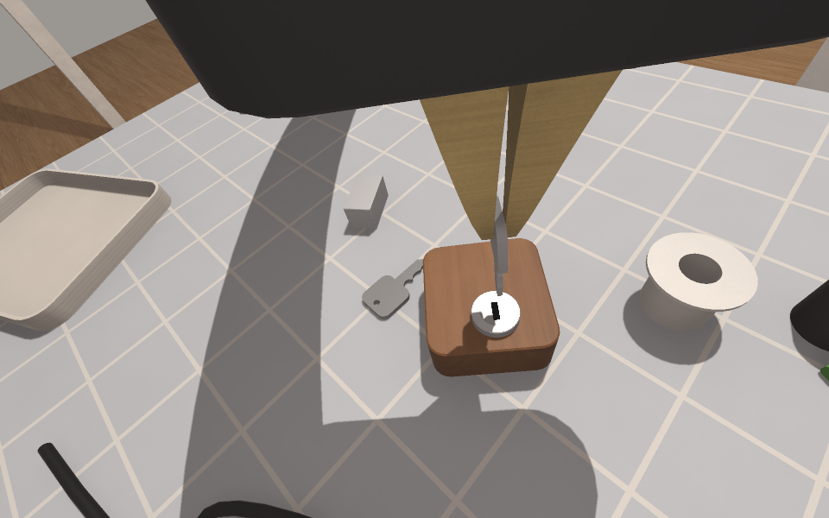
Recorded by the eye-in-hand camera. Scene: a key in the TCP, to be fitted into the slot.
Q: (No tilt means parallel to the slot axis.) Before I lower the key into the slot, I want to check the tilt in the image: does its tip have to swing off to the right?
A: No
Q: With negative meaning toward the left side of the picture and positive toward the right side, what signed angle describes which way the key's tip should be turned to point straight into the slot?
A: -3°
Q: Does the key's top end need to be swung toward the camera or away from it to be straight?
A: The top end needs to be swung toward the camera.
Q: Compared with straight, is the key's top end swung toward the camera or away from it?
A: The top end is swung away from the camera.
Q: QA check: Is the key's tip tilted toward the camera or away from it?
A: The tip is tilted 8° toward the camera.
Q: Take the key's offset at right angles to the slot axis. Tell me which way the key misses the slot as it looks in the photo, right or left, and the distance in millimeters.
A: Right, 1.6 millimeters
